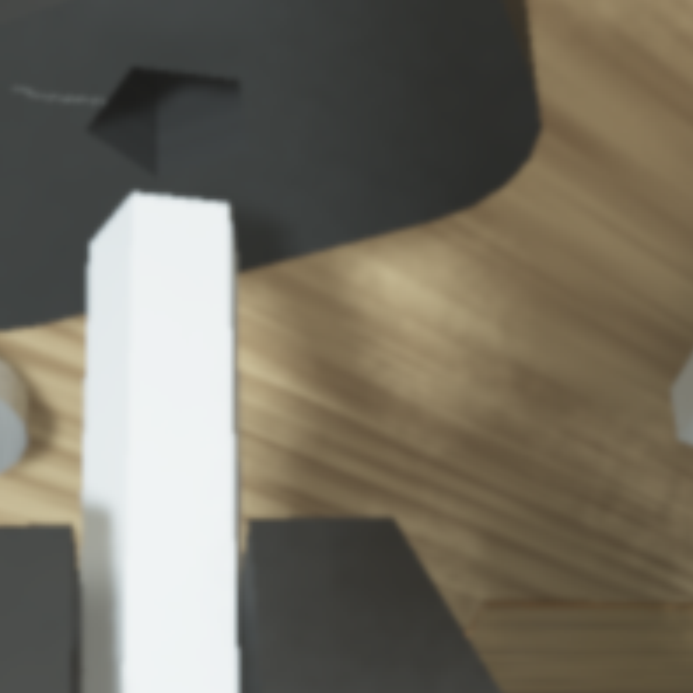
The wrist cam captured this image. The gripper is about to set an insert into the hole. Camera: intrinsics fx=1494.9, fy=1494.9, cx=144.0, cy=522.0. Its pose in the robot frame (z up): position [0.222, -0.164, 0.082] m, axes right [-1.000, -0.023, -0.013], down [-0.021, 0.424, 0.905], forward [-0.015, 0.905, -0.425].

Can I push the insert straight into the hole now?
Yes. It's lined up and straight, so slide it straight in.
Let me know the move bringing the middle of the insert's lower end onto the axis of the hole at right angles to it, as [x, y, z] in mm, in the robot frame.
[-0.2, 0.2, 0.0]
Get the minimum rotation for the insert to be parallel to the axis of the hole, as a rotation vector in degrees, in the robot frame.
[0, 0, 0]
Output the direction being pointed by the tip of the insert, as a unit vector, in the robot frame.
[0.00, 0.00, -1.00]
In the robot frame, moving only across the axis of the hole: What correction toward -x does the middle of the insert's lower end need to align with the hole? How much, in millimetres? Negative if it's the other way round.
0.2
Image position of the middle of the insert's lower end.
(168, 238)
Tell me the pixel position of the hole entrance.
(172, 122)
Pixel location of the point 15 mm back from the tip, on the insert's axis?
(167, 447)
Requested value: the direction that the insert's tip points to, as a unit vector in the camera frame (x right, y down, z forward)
[0.01, -0.90, 0.43]
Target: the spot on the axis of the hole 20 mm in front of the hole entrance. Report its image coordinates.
(170, 383)
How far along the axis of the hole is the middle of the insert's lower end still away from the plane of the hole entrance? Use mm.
9.5 mm
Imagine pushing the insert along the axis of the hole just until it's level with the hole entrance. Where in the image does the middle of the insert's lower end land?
(169, 120)
